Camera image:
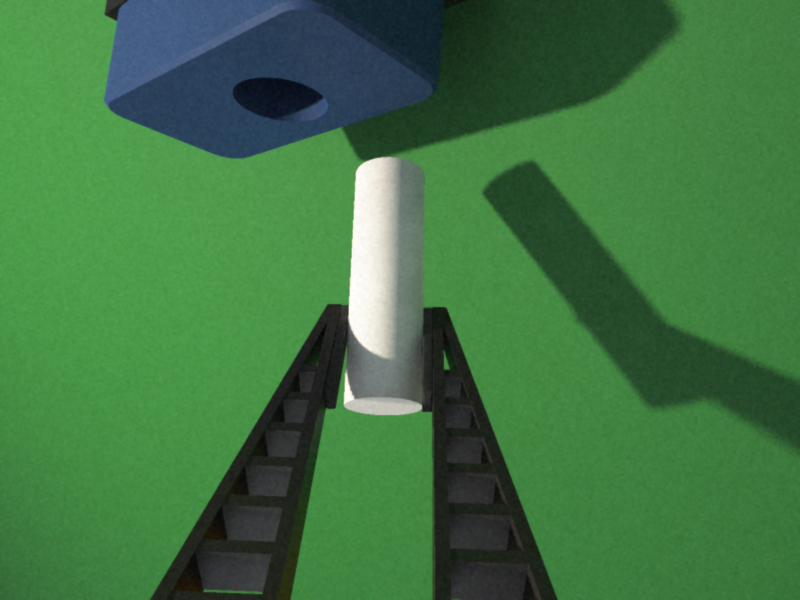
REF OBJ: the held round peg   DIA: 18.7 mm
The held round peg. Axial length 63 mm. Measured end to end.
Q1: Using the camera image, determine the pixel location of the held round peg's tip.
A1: (390, 176)

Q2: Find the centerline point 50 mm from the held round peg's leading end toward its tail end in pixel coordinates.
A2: (384, 352)

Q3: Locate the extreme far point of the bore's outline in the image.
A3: (282, 120)

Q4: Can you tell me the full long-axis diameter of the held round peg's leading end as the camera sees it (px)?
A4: 68 px

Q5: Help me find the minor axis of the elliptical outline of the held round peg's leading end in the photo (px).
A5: 36 px

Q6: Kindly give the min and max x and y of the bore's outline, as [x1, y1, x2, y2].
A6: [232, 77, 327, 121]

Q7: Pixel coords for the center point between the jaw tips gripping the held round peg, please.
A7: (386, 314)

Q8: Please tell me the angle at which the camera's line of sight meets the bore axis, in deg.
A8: 65°

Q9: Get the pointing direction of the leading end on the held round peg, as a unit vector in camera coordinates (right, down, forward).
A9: [0.02, -0.93, 0.37]

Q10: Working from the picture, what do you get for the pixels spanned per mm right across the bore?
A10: 4.1

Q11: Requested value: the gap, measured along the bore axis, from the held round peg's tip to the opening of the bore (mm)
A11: 10 mm

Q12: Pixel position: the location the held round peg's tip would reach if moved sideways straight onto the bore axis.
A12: (276, 140)

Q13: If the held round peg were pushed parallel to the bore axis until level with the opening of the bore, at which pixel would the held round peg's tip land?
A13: (393, 140)

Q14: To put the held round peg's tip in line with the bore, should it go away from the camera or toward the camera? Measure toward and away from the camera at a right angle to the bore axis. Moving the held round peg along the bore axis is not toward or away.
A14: Toward

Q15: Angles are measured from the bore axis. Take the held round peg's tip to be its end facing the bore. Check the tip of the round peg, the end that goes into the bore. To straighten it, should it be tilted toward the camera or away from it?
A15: Toward the camera

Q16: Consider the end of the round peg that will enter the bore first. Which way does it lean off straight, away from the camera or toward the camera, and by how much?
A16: Away from the camera, 11°

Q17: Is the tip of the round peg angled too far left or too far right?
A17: Too far left

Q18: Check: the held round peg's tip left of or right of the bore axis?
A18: Right

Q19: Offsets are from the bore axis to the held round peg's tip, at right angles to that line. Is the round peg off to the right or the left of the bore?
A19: It's off to the right.
